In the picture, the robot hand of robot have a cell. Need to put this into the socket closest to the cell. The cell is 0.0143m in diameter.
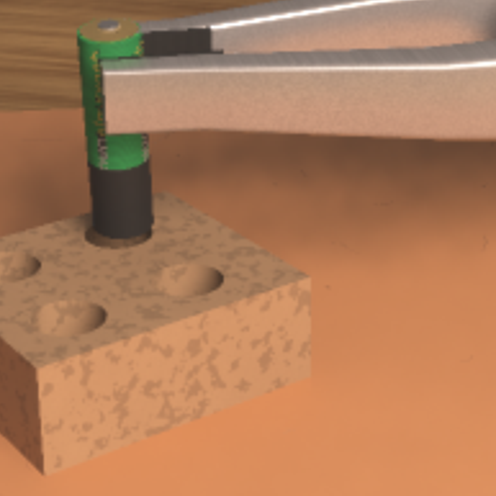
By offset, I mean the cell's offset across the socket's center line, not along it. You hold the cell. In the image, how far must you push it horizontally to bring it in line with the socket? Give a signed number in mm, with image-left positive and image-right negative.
+1 mm
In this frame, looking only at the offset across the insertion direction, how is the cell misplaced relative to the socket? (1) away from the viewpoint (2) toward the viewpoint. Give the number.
2
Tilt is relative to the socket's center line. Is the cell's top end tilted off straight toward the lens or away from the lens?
Toward the lens, 6 degrees.
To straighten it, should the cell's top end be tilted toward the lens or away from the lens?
Away from the lens, 6 degrees.
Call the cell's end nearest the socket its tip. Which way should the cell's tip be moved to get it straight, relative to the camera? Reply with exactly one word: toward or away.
toward
